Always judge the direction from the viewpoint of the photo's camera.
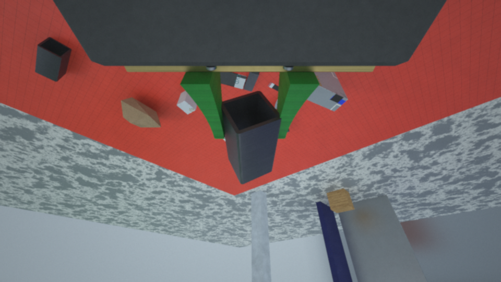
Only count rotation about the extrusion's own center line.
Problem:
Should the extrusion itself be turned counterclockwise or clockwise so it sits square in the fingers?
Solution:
clockwise
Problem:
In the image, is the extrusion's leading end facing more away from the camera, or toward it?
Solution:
away
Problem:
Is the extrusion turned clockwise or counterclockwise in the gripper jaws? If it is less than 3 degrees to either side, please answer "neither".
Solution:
counterclockwise
